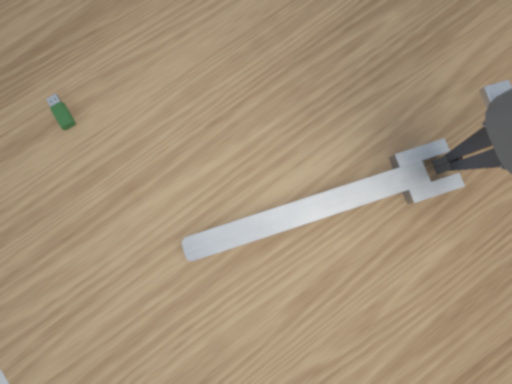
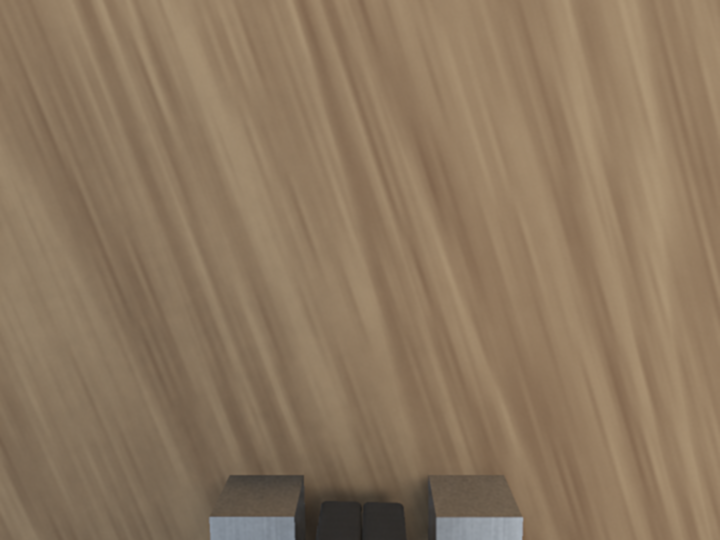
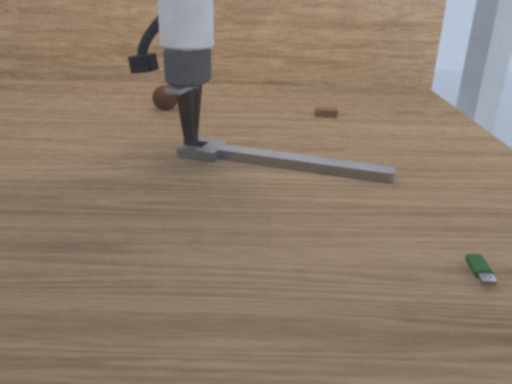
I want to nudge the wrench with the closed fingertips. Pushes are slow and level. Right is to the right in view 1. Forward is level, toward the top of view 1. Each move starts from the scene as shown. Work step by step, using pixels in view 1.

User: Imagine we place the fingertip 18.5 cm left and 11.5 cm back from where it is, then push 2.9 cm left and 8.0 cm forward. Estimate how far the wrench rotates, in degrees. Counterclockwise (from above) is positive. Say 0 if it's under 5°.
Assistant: Center of mass: (333, 201)
Path: (266, 278) to (237, 198)
Looking along the push, its line passes 9.1 cm left of the center of mass.
Pushing on the left turns it clockwise.
Answer: -18

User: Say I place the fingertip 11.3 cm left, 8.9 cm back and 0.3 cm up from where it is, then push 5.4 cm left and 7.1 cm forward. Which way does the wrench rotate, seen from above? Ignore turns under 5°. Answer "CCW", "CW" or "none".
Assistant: Center of mass: (333, 201)
Path: (338, 252) to (283, 182)
Looking along the push, its line passes 2.9 cm left of the center of mass.
Pushing on the left turns it clockwise.
Answer: CW
